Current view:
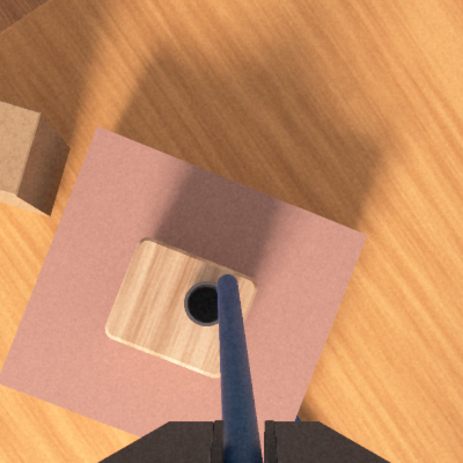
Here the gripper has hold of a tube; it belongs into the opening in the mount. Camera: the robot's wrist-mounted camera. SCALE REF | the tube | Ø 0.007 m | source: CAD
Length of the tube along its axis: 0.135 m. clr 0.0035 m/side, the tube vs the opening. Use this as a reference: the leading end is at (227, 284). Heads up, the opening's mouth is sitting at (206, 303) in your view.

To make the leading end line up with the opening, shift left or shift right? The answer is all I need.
Left

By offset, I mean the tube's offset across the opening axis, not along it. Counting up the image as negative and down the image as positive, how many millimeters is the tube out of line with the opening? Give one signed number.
-6.2 mm

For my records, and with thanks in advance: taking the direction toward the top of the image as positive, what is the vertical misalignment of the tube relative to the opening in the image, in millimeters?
+6.2 mm

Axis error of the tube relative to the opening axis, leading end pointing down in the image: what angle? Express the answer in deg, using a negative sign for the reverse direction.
-17

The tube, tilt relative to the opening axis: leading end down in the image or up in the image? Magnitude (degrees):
Up, 17 degrees

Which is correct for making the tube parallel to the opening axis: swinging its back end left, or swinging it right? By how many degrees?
Right, 1 degree

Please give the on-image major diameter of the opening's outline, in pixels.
39 px

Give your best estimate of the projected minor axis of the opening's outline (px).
38 px

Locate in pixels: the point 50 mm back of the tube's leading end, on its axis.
(231, 332)

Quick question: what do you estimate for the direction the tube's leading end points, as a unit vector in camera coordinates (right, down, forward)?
[-0.04, -0.31, 0.95]

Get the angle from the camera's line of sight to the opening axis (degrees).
1 degree

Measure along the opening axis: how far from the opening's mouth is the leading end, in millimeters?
Hard to tell from nearly end-on: about 3 to 32 mm. A look from the side would help.

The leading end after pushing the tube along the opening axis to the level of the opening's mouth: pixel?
(225, 286)
